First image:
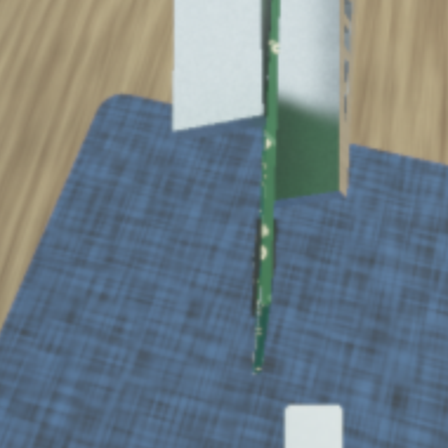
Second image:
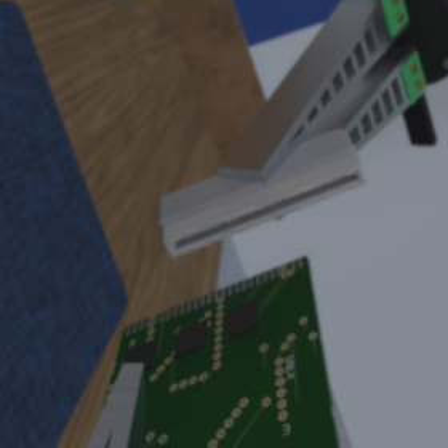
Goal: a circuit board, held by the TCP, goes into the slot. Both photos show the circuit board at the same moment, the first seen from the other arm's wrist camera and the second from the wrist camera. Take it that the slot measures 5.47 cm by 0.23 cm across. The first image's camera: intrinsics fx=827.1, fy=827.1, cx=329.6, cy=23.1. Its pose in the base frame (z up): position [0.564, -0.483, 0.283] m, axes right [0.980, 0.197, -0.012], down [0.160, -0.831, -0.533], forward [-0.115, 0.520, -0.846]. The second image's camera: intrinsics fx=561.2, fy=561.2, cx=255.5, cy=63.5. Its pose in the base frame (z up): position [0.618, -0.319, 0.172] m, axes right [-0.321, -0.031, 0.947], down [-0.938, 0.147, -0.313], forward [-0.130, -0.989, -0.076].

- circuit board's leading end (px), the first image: (260, 344)
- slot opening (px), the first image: (317, 411)
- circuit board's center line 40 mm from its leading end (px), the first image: (268, 134)
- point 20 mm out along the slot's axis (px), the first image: (318, 271)
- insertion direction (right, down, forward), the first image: [0.00, 0.90, -0.44]
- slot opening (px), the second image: (265, 212)
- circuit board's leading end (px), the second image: (214, 293)
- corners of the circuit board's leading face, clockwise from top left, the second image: (126, 325), (304, 255), (306, 260), (129, 329)
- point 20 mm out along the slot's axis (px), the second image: (277, 257)
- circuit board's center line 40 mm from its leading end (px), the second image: (204, 439)
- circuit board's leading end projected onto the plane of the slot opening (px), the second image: (212, 266)
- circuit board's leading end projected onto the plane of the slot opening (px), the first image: (258, 414)
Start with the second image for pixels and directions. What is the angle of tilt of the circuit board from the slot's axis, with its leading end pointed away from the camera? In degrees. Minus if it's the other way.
-2
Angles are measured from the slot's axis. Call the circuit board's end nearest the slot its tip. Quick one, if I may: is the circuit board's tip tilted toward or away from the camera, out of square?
Toward
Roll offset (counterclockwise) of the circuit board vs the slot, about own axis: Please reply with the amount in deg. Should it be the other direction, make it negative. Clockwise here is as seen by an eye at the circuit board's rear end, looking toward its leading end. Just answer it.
6
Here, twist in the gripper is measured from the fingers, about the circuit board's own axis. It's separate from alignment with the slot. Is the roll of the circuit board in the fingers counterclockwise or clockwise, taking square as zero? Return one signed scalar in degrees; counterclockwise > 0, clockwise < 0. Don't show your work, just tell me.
27
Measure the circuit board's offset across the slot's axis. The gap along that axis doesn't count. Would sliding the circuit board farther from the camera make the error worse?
Yes
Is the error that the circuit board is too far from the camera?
Yes
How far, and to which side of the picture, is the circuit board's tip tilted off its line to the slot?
6° to the right
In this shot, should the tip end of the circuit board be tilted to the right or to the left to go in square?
It should be tilted to the left.
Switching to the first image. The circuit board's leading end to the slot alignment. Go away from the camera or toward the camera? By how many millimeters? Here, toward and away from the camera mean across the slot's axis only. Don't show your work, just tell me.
toward, 20.3 mm
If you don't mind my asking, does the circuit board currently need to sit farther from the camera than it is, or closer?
closer
